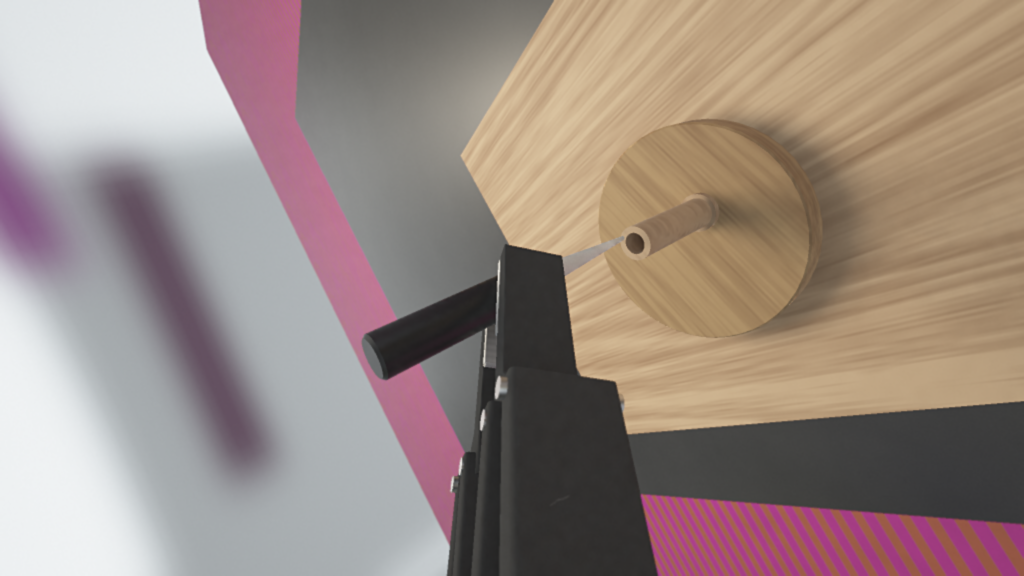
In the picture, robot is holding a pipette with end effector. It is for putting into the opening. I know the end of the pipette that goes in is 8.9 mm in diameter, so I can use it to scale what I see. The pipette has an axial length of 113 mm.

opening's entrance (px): (634, 243)
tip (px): (622, 238)
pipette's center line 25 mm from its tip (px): (583, 256)
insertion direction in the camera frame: [0.75, -0.34, 0.57]
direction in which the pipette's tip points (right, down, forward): [0.75, -0.35, 0.56]
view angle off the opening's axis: 39 degrees
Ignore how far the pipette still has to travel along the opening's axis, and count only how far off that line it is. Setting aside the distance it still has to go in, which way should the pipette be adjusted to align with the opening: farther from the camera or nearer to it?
Nearer
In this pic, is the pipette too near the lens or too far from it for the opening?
Too far
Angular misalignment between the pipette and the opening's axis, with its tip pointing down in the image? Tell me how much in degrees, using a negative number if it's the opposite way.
-1
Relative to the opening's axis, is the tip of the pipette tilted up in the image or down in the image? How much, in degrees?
1 degree up
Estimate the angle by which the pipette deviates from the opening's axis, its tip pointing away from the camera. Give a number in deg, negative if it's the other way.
-1
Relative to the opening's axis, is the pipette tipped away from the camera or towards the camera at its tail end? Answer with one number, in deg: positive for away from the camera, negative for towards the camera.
+1
